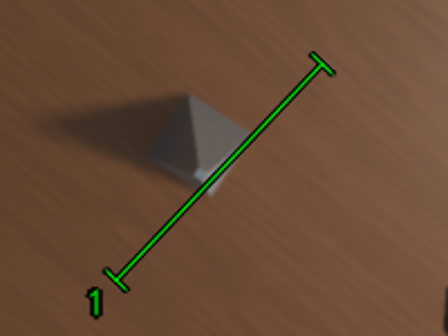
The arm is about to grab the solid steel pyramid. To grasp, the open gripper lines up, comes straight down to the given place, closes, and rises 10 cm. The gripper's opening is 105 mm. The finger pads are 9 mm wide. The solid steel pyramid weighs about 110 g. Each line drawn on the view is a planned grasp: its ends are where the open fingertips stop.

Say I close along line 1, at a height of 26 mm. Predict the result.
It's held firmly, and lifts cleanly.
